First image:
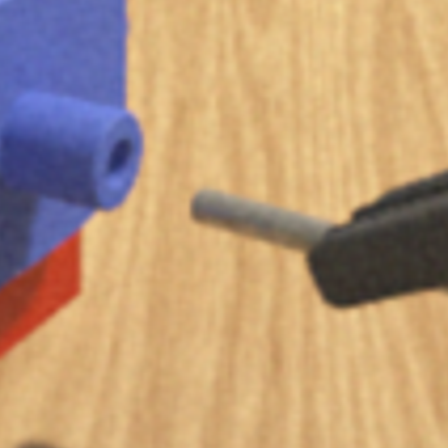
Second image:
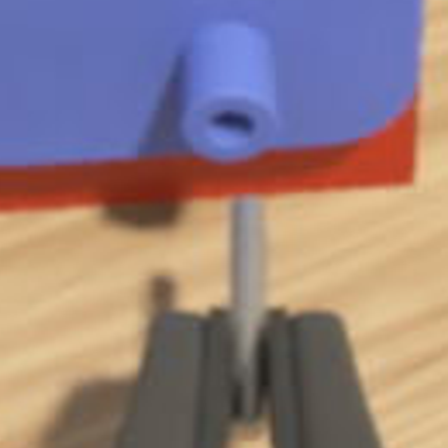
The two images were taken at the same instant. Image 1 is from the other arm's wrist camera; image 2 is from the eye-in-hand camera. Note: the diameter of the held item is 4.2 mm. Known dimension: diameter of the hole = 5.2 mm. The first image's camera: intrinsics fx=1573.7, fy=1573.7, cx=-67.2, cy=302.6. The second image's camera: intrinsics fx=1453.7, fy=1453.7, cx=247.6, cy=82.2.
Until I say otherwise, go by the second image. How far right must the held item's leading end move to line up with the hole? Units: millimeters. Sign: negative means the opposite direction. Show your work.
Leading end at [248, 204], hole at [229, 128]
Gap along the axis ≈ 9.0 mm
Pushed straight in, it lands at [244, 149]
Its miss has a component of 13.2 px right
Scale that way ≈ 8.28 px/mm
Offset = 13.2 / 8.28 = 1.6 mm
Final answer: -1.6

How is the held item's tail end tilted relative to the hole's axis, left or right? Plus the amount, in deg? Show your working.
Leading end at [248, 204]
30 mm back along its center line: [248, 425]
If it were straight, that would be at [262, 423]
The difference has a component of 14.8 px left
At about 9.78 px/mm, that's 14.8 / 9.78 = 1.5 mm
Its tail end leans asin(1.5 / 30) = 3° that way, so its leading end points right
Final answer: 3 degrees left

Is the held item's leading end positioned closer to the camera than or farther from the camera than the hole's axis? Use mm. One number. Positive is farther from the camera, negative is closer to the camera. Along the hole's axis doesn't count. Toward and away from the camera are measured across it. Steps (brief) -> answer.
The second image: leading end at [248, 204], hole at [229, 128]
The first image: leading end at [196, 204], hole at [120, 162]
Let g be the gap along the axis, d the offset away from the second image's camera, and s the offset to the right in the second image
s ≈ 1.6 mm
In the second image it looks 8.9 mm out along the axis: 0.71 g + 0.7 d = 8.9
In the first image it looks 2.5 mm across the axis (down is positive): 0.89 d - 0.45 s = 2.5
Solving: g = 9.0 mm, d = 3.6 mm
Final answer: 3.6

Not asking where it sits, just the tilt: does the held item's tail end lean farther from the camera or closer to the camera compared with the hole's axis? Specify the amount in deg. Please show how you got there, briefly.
If it were straight, the held item would be seen about 48° from end-on
It's seen about 49° from end-on
Its tail end leans 49 - 48 = 1° farther from the camera, so its leading end points closer to the camera
Final answer: 1 degree farther
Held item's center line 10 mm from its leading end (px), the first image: [277, 226]
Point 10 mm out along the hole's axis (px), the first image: [200, 181]
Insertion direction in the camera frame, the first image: [-0.81, -0.25, 0.52]
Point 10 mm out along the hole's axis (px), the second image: [233, 190]
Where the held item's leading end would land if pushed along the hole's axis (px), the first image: [126, 186]
